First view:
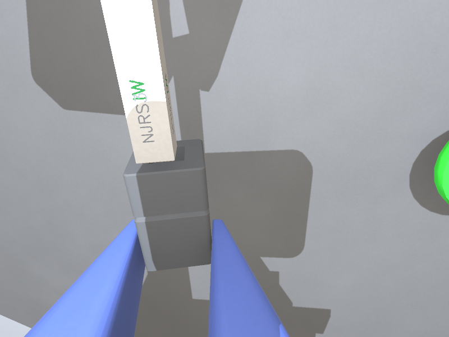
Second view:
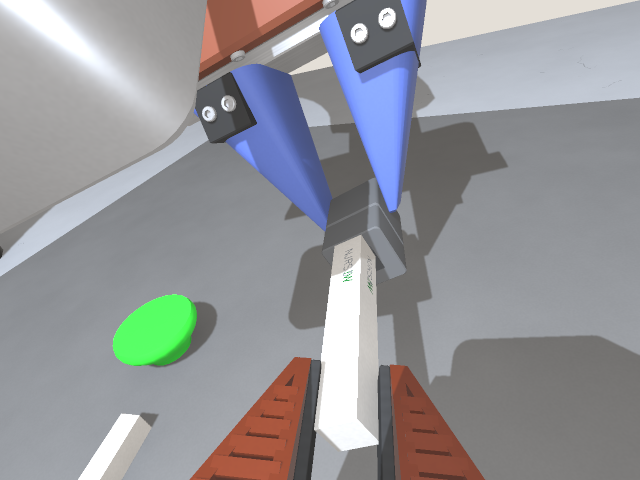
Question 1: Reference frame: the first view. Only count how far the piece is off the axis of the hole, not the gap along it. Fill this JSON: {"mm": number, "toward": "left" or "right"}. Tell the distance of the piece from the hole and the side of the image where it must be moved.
{"mm": 2.3, "toward": "right"}

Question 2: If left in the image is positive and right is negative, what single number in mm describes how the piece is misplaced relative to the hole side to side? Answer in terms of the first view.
+2.3 mm

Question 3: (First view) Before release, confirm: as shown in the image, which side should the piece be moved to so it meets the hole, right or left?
Right

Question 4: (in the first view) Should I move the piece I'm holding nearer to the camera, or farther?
I should move it farther.

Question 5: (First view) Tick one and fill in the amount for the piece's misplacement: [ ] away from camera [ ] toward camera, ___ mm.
Toward camera, 7.4 mm

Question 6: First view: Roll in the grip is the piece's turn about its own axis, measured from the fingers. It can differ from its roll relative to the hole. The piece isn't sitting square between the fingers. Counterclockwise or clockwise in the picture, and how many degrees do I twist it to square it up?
Clockwise, 31.1°
